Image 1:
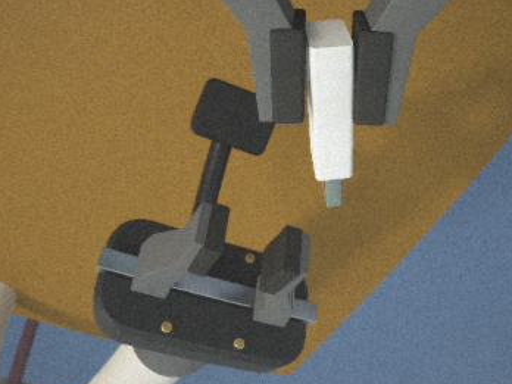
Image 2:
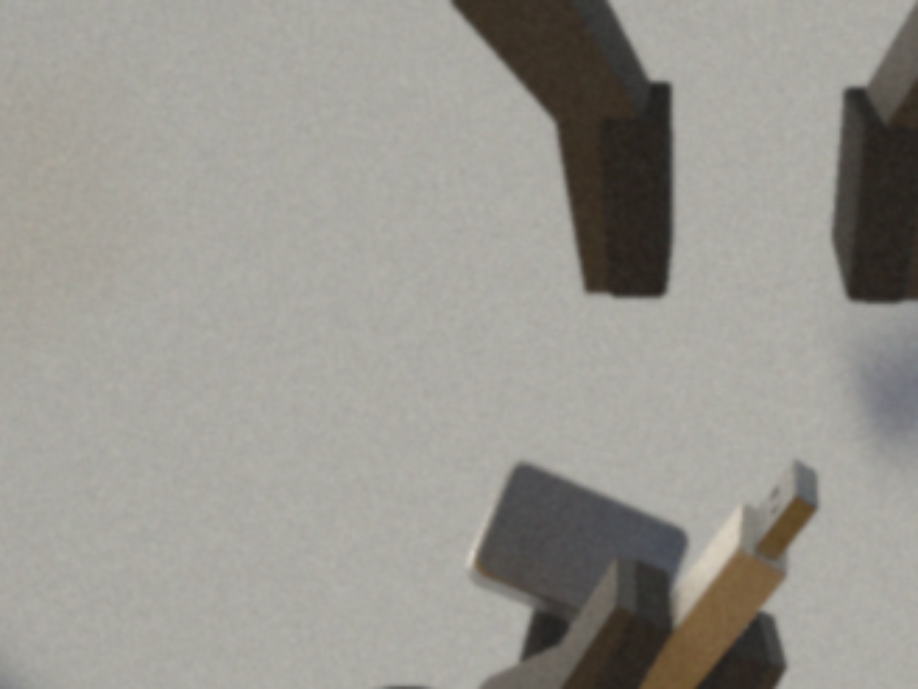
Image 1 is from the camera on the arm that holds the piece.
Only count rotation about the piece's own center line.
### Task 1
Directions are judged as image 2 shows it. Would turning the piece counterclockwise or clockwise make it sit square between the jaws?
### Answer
counterclockwise
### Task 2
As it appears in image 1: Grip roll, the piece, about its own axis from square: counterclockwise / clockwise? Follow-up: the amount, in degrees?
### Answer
counterclockwise, 7°
